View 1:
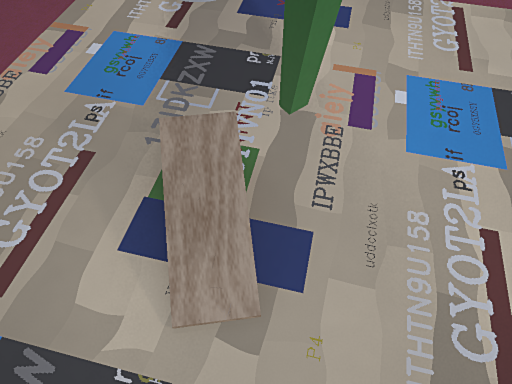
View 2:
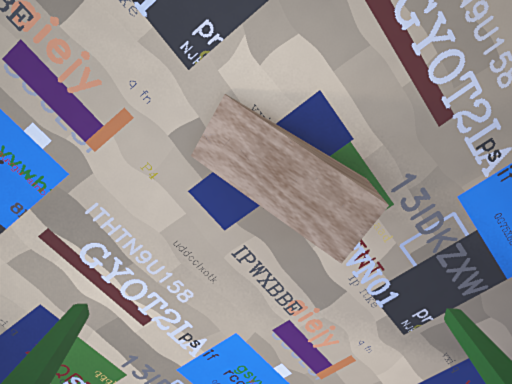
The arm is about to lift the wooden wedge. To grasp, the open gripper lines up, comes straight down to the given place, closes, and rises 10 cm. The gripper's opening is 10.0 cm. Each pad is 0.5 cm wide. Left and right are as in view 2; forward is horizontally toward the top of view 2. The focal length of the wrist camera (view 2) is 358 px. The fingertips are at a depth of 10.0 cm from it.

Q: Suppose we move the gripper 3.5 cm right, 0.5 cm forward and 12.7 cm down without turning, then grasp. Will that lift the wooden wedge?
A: No

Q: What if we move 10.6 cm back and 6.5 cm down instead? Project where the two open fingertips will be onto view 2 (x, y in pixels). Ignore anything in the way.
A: [171, 379] and [349, 381]
